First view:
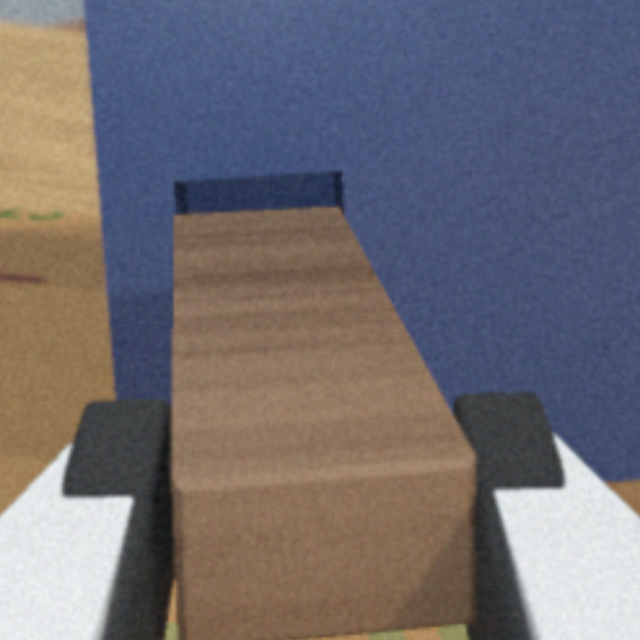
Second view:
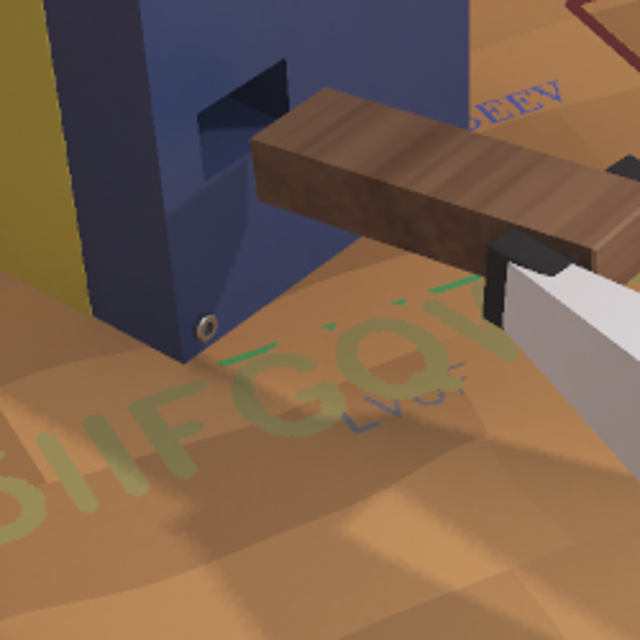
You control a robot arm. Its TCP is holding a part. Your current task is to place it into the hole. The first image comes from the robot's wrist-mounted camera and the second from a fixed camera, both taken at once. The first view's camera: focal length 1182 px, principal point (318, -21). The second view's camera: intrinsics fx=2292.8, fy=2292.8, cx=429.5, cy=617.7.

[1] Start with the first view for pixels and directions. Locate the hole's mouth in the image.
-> (260, 225)

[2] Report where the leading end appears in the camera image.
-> (257, 256)

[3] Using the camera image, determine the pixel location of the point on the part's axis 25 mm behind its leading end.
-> (274, 328)

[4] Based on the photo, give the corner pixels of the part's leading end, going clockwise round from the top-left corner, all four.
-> (178, 218), (333, 210), (335, 293), (180, 303)

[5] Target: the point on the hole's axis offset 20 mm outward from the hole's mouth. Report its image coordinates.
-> (262, 286)

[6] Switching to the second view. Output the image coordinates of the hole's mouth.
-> (245, 119)

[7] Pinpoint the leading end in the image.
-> (288, 142)

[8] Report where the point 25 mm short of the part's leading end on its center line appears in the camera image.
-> (408, 180)

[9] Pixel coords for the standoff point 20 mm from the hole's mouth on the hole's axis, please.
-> (333, 160)

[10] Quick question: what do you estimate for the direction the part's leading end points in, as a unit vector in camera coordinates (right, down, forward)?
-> [-0.81, -0.35, 0.47]

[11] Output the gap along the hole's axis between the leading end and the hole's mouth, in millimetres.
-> 10.5

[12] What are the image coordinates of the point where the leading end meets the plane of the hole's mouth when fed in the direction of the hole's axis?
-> (243, 121)

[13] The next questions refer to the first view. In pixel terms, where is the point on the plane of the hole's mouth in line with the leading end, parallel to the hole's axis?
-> (257, 226)

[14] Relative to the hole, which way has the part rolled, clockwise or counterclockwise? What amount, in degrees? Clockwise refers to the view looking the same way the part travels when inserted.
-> 2° clockwise

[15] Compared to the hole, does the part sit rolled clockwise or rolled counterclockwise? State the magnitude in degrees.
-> 2° clockwise

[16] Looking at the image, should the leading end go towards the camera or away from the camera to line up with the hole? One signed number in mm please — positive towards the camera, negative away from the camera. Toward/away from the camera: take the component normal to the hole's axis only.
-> +0.1

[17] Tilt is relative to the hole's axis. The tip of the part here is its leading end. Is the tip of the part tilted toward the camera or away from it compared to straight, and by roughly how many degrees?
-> Away from the camera, 4°

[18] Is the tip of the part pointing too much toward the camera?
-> No
